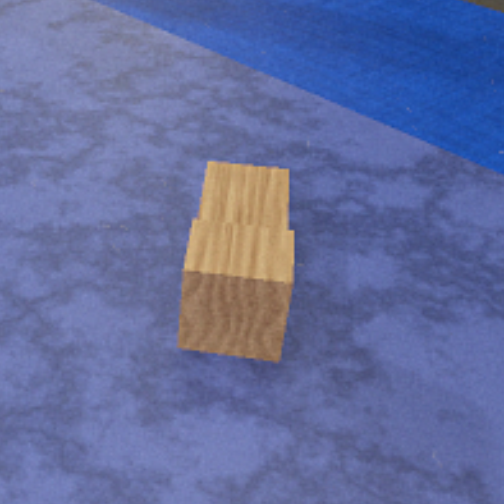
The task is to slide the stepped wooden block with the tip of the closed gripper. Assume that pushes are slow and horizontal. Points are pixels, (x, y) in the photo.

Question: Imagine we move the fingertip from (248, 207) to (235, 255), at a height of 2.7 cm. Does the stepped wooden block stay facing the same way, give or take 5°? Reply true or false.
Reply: true
